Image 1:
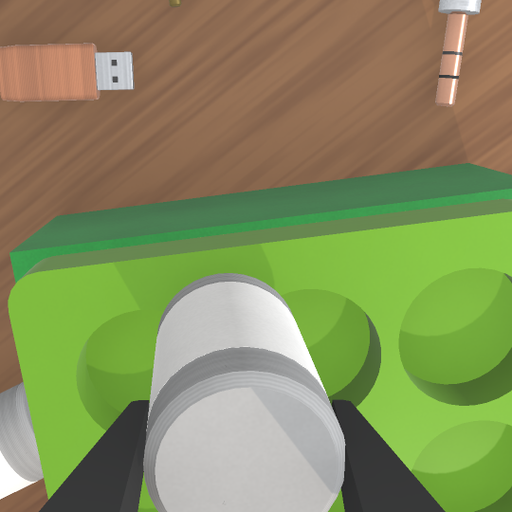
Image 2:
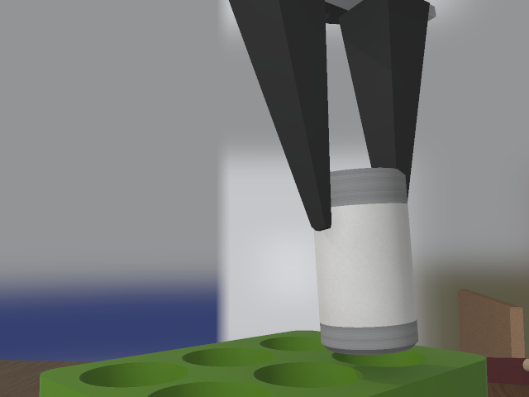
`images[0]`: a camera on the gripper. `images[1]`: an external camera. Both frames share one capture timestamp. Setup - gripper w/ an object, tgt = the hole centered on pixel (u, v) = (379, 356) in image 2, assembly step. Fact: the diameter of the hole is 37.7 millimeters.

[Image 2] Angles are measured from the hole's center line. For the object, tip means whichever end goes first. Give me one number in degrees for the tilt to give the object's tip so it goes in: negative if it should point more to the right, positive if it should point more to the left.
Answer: +3°
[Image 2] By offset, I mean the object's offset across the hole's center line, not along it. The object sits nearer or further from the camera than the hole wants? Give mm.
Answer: Nearer, 24.5 mm.
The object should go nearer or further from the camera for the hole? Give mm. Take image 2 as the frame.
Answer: Further, 24.5 mm.
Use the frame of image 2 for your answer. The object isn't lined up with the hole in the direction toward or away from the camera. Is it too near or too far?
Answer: Too near
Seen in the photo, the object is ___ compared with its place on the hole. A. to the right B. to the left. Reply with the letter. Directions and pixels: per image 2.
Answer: B
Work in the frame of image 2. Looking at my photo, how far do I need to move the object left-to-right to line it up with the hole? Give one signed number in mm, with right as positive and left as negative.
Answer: +3.5 mm
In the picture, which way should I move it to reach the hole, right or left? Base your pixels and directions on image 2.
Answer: right
